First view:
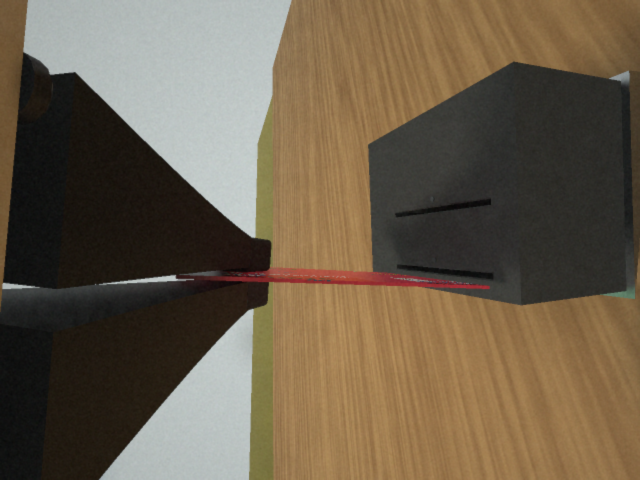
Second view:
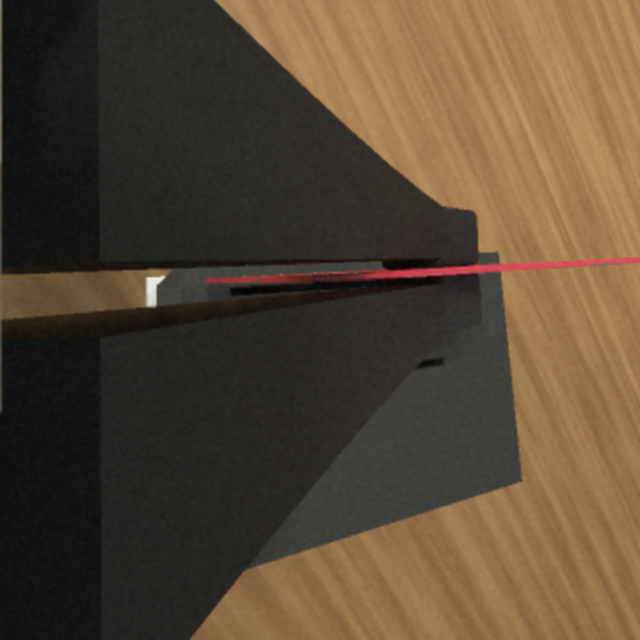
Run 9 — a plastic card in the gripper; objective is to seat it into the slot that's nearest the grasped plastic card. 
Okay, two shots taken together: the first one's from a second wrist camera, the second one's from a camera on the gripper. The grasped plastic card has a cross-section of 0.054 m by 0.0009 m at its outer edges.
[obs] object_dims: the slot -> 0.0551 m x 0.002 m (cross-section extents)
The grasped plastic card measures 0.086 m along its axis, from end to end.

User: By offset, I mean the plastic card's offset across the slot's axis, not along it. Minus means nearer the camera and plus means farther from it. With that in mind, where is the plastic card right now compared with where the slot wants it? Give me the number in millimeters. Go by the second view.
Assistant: -6.0 mm

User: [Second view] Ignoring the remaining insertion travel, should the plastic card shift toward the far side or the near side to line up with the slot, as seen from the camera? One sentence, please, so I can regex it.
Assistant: It should shift toward the far side.

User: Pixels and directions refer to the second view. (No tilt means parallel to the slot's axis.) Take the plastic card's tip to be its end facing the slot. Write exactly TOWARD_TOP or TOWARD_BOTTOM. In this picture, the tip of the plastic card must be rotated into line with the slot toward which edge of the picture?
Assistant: TOWARD_BOTTOM

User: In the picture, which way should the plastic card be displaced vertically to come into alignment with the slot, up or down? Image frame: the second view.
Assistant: Down

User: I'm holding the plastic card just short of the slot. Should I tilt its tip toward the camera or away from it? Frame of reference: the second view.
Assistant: Toward the camera.
